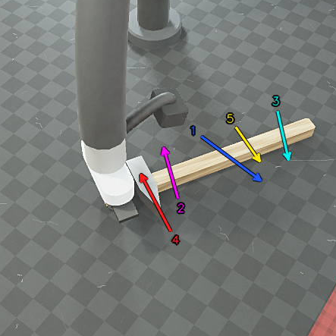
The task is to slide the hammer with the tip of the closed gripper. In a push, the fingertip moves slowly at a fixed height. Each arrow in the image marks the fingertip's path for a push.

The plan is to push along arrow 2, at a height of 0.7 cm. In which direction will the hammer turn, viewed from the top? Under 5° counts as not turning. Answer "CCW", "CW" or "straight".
CCW
